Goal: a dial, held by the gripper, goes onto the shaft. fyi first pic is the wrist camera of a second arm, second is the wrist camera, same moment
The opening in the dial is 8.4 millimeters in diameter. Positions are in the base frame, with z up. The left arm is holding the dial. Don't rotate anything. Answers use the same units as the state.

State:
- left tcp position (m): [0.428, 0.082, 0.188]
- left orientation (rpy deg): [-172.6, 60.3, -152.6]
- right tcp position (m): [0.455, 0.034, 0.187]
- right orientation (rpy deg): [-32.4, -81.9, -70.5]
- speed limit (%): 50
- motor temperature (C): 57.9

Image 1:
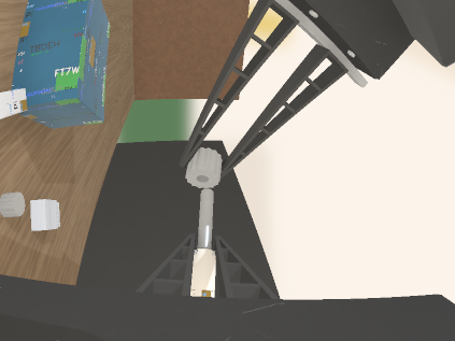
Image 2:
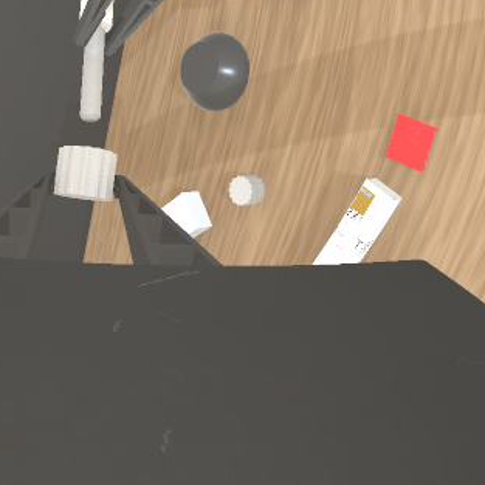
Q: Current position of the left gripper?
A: [0.428, 0.082, 0.188]

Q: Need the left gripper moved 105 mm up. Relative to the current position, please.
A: [0.000, 0.000, 0.105]
